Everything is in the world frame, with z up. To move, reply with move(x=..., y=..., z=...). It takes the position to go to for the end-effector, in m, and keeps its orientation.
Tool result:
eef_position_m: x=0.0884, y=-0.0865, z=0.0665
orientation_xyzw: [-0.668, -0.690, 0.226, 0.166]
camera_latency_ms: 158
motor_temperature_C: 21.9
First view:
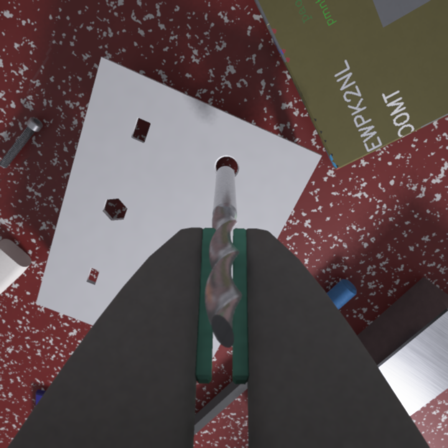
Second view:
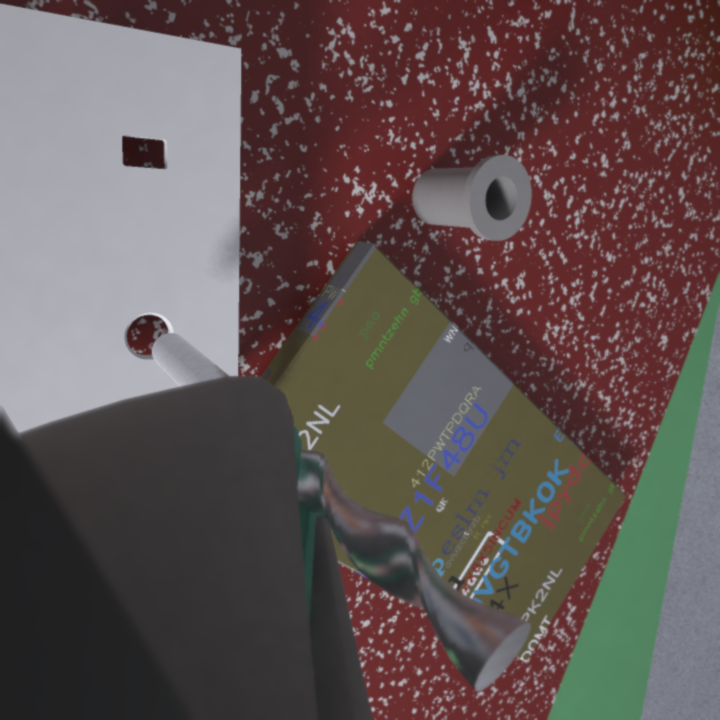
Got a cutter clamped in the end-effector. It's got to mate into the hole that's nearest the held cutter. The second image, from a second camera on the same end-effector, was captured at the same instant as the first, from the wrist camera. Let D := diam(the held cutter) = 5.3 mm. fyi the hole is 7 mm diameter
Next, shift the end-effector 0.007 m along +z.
move(x=0.0884, y=-0.0865, z=0.0735)
